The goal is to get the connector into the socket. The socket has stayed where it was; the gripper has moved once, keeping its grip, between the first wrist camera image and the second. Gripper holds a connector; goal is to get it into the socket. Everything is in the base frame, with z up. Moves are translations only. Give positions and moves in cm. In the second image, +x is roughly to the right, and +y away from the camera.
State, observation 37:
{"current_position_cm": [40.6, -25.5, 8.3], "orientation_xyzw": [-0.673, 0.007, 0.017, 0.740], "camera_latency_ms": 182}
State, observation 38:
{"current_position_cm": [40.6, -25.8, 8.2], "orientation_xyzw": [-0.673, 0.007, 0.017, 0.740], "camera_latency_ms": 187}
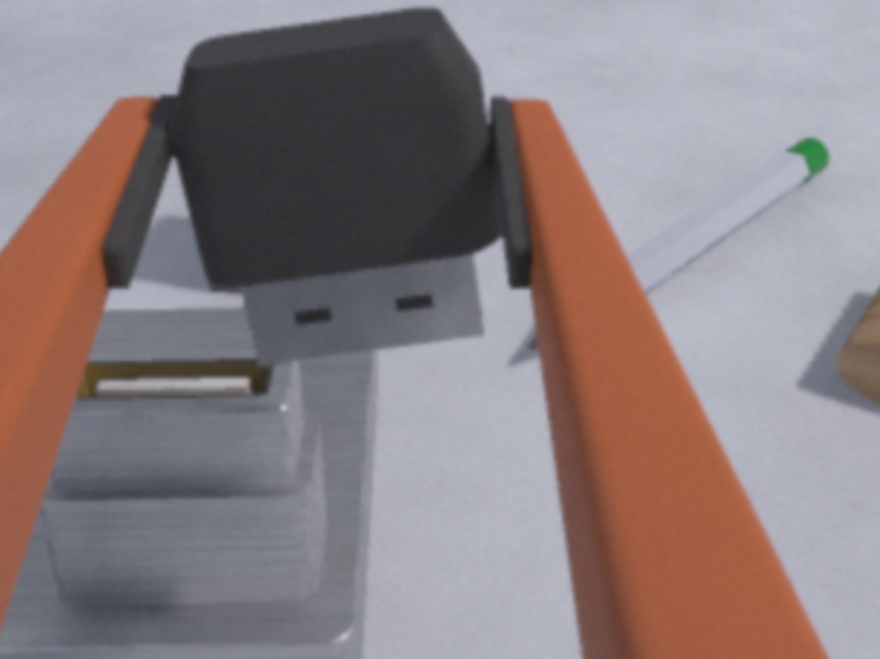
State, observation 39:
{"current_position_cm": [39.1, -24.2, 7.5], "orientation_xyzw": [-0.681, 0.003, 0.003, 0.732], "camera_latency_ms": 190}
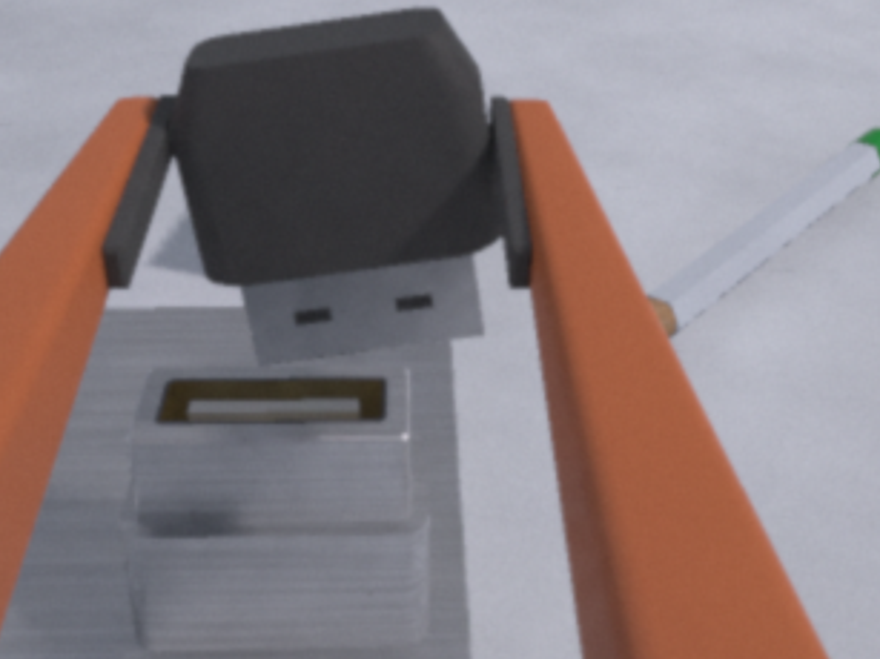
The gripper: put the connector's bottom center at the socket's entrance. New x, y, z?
[38.0, -23.9, 6.5]
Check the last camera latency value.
190 ms
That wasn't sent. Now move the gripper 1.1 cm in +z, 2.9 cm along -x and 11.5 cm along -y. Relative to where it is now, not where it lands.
[-2.9, -11.5, 1.1]
